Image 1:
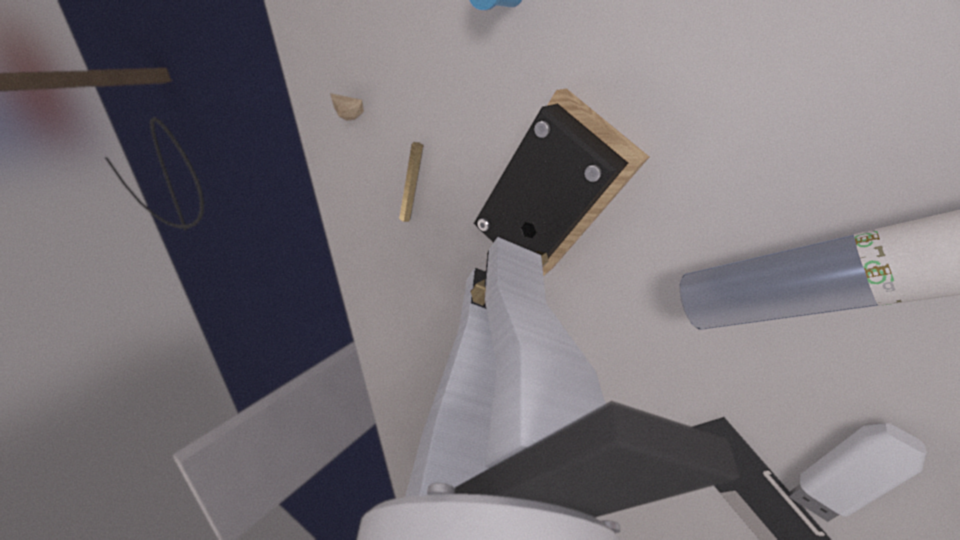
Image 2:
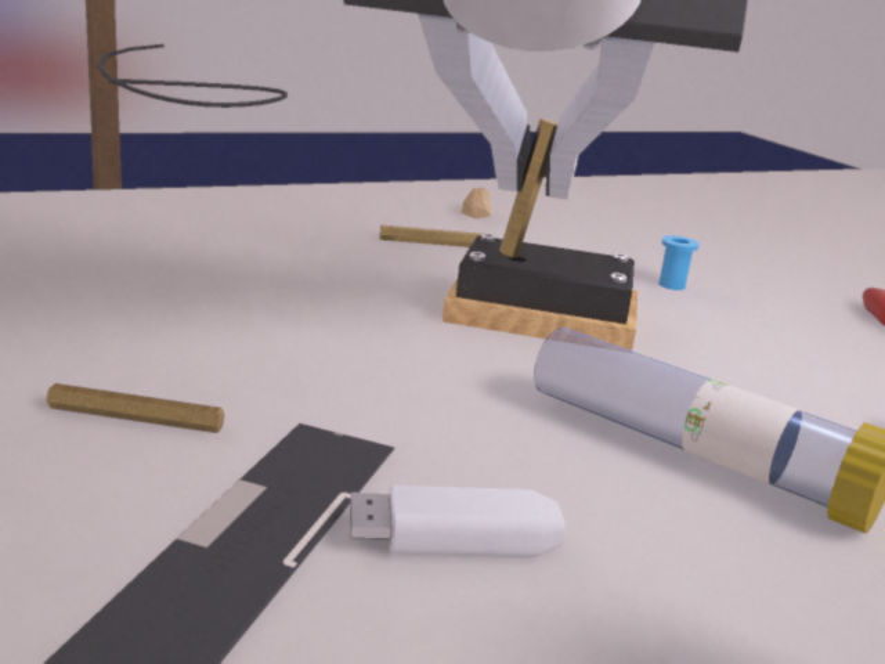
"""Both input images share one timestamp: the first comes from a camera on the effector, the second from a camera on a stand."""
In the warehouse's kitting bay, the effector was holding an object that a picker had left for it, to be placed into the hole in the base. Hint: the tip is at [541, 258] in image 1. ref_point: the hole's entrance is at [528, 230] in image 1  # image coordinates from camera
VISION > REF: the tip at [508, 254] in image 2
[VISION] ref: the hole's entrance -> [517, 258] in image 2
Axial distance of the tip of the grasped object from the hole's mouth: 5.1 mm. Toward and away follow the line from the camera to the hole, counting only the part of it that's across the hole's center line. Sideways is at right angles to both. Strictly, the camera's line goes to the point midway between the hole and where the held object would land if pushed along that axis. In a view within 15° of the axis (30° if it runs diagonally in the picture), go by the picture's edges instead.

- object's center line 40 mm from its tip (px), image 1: [491, 287]
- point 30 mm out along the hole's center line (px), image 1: [486, 256]
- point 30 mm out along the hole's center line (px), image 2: [527, 177]
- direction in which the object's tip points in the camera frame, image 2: [-0.26, 0.88, 0.39]
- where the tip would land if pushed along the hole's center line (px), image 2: [506, 268]
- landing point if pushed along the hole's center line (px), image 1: [547, 254]
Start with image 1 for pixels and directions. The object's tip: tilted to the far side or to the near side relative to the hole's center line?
far side
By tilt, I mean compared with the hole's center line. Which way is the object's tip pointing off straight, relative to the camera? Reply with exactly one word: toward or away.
away
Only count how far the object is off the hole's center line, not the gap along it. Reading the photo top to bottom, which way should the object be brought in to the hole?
Toward the top
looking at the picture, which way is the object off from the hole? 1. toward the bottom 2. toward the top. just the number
1
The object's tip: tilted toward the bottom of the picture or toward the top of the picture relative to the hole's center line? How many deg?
down, 3°
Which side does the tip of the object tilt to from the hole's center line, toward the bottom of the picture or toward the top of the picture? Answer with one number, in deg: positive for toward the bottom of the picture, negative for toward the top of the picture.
+3
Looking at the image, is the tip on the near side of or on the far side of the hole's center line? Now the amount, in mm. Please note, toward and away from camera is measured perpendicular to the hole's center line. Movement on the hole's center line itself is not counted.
near side, 1.2 mm
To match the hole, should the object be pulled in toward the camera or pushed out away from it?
Pushed out
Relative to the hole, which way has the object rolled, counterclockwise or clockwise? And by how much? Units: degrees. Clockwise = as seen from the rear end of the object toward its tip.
clockwise, 3°
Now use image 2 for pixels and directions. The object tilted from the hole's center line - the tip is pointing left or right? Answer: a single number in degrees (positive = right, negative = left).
-10
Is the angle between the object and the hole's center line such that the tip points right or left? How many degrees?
left, 10°
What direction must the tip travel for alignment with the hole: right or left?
right
